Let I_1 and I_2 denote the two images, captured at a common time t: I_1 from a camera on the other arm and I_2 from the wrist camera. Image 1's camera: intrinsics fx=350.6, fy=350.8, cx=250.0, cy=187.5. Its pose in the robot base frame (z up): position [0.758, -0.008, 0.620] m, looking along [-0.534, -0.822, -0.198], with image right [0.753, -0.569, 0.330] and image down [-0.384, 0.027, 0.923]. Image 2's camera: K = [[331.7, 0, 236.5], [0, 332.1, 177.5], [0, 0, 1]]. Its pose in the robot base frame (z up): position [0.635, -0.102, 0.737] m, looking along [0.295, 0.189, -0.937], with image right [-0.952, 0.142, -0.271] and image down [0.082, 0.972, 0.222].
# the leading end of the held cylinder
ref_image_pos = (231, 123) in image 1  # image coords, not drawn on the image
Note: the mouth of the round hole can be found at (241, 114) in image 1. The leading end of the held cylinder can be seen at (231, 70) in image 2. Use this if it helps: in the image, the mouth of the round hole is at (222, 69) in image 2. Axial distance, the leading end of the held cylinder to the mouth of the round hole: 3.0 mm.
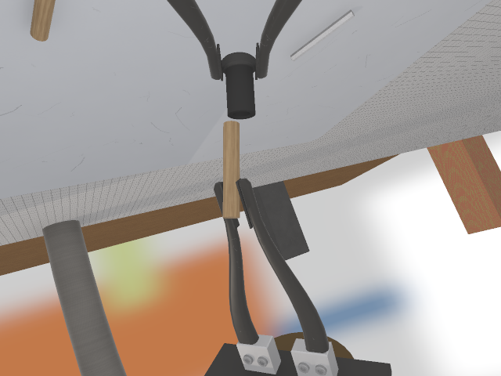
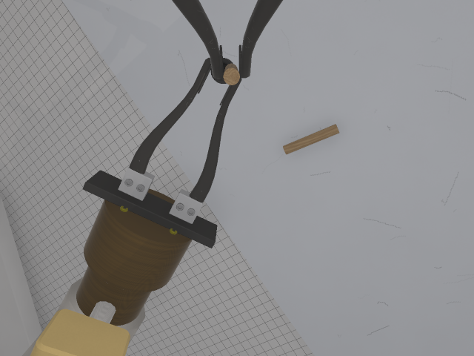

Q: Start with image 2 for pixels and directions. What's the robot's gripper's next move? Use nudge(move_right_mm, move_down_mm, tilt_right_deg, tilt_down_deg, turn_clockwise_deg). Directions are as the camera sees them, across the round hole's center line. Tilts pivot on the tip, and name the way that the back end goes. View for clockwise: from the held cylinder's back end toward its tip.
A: nudge(-4.8, -0.3, 0, -5, 0)
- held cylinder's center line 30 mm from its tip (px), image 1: (231, 194)
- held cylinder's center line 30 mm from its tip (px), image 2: (231, 74)
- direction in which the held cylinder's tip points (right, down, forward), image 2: [-0.02, -0.37, 0.93]
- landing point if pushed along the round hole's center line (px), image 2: (231, 70)
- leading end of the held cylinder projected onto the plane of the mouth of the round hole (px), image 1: (231, 117)
